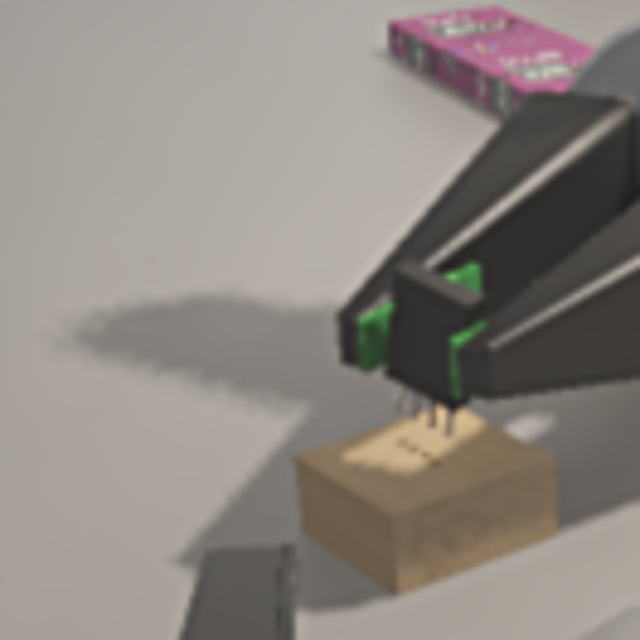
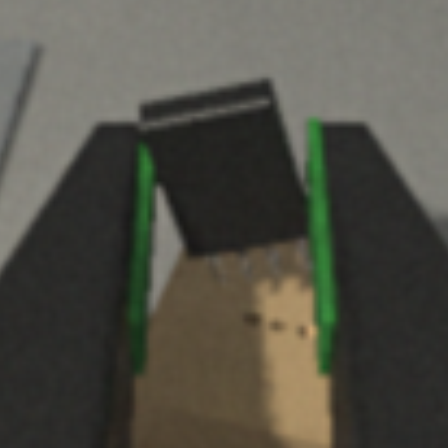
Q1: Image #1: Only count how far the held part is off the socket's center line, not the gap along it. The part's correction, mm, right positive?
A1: -1 mm

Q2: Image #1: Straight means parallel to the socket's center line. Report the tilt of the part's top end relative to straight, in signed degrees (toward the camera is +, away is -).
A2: +13°

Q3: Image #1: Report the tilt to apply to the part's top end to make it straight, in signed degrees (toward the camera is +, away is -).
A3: -13°

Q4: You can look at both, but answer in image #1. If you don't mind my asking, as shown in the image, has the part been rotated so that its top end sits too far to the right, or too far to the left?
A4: Its top end sits 8° too far to the right.

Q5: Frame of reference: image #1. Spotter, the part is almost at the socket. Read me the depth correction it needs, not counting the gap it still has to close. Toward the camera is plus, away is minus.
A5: -4 mm

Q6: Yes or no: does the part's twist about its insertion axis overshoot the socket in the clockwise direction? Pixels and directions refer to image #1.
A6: No

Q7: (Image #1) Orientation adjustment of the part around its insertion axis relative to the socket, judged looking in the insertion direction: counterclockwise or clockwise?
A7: clockwise
